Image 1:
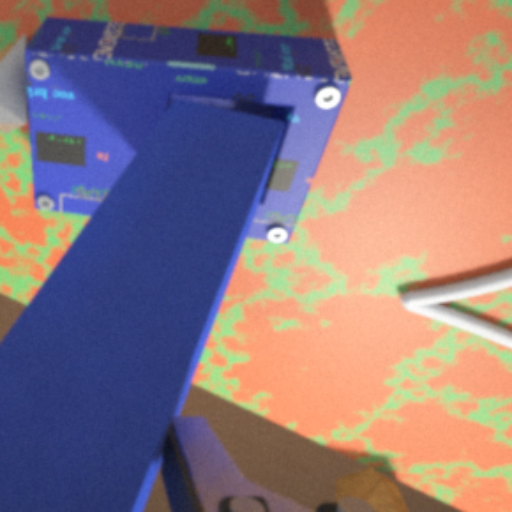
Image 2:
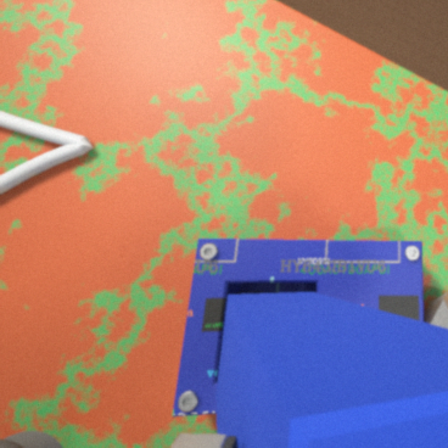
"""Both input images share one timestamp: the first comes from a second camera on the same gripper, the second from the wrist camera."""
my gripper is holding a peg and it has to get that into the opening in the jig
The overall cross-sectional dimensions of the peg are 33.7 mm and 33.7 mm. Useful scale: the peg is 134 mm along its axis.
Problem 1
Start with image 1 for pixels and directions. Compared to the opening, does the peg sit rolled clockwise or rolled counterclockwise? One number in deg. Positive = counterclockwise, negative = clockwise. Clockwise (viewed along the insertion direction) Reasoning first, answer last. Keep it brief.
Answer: Across its tip, its midline runs from [173, 142] to [267, 165]
Matched to the opening, that would run from [173, 142] to [267, 165]
So it's rolled about 0°
Answer: 0
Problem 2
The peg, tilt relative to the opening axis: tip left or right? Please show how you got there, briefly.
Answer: Tip at [219, 153]
50 mm back along its center line: [169, 248]
If it were straight, that would be at [217, 257]
The difference has a component of 47.7 px left
At about 3.84 px/mm, that's 47.7 / 3.84 = 12.4 mm
Its tail end leans asin(12.4 / 50) = 14° that way, so its tip points right
Answer: right
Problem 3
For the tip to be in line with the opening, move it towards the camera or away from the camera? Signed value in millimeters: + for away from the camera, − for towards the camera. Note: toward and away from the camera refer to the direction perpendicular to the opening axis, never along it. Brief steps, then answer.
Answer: Tip at [219, 153], opening at [218, 151]
Gap along the axis ≈ 4.3 mm
Pushed straight in, it lands at [219, 146]
Its miss has a component of 5.2 px towards the camera
Scale that way ≈ 2.54 px/mm
Offset = 5.2 / 2.54 = 2.0 mm
Answer: 2.0
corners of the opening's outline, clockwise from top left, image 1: [170, 95], [292, 107], [261, 202], [157, 188]
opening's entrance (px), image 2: [269, 330]
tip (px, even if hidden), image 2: [267, 337]
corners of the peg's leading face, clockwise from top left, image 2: [230, 297], [309, 294], [304, 376], [220, 387]
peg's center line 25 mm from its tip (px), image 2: [277, 350]
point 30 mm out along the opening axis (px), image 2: [257, 347]
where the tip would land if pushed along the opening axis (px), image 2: [269, 335]
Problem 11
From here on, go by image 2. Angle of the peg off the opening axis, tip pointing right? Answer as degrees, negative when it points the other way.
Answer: -14
